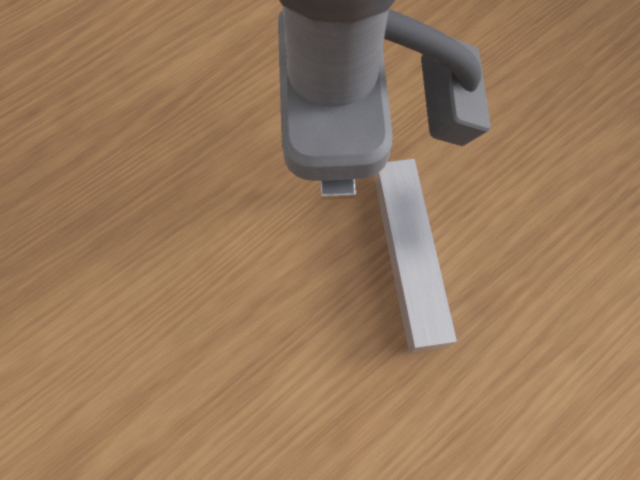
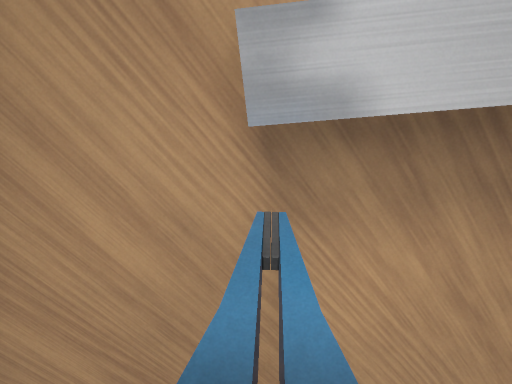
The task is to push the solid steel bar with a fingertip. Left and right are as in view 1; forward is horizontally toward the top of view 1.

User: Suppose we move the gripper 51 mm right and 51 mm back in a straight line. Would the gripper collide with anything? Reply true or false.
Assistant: true
